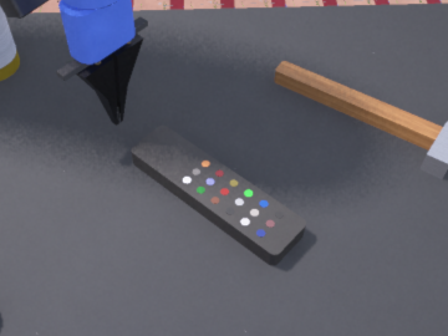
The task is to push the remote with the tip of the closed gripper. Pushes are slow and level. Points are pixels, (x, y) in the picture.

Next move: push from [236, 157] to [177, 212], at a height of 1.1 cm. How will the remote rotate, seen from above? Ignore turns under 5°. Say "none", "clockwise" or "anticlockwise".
anticlockwise
